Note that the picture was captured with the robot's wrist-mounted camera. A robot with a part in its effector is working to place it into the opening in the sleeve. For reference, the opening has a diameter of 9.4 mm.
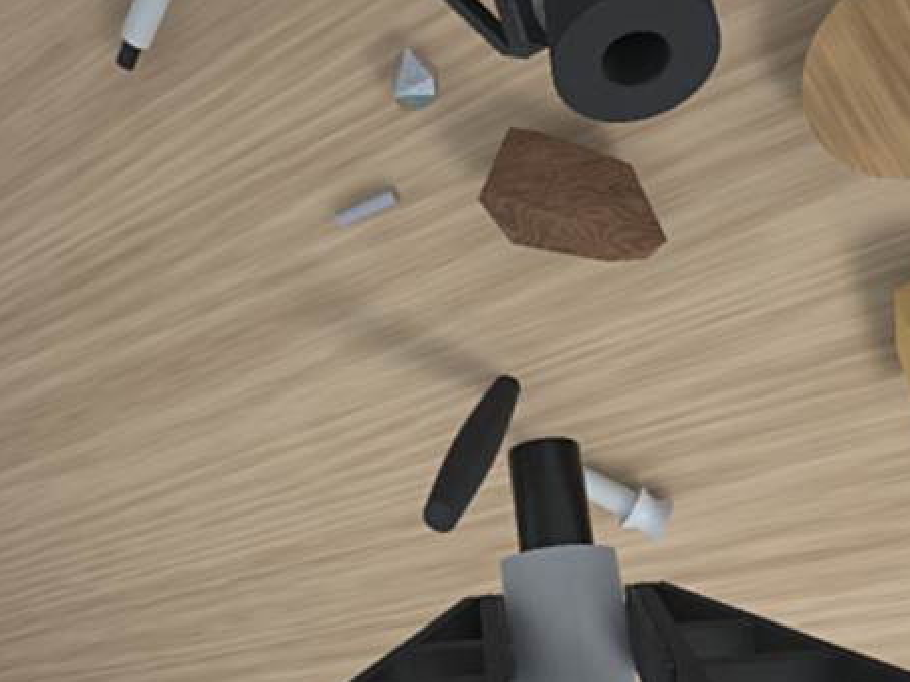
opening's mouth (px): (635, 60)
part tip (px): (543, 448)
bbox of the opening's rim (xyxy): [601, 32, 669, 86]
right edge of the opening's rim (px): (669, 53)
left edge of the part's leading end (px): (509, 453)
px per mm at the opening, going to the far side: 5.5
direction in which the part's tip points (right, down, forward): [-0.08, -0.94, 0.33]
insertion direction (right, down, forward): [-0.02, -0.88, 0.47]
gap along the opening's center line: 54.5 mm
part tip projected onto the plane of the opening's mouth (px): (511, 126)
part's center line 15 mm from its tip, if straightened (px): (554, 562)
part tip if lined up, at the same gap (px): (699, 397)
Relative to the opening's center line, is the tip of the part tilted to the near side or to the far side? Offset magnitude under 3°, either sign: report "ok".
near side
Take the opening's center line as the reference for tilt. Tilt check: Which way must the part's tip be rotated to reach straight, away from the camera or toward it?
The tip must be rotated 9° away from the camera.
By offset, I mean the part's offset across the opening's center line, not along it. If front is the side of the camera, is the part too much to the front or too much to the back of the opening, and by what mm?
Too much to the back, 7.6 mm.
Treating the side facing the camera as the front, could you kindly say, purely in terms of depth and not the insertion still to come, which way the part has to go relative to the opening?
Toward the front
